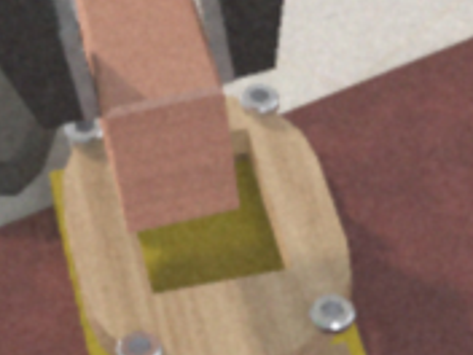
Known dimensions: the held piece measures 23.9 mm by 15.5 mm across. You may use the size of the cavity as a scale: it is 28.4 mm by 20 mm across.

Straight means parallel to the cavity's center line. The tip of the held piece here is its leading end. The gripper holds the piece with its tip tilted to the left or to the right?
The tip is tilted to the right.
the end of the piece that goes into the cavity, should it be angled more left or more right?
left
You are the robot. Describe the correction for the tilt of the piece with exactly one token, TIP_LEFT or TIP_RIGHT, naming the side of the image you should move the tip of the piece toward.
TIP_LEFT
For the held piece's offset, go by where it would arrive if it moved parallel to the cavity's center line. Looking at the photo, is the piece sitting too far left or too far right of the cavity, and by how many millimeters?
Too far left, 5 mm
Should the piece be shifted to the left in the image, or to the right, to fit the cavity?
It should be shifted to the right.
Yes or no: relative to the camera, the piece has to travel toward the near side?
No
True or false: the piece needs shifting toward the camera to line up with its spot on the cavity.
False
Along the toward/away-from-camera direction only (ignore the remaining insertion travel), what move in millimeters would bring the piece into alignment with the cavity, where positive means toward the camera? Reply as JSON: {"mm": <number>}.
{"mm": -1}
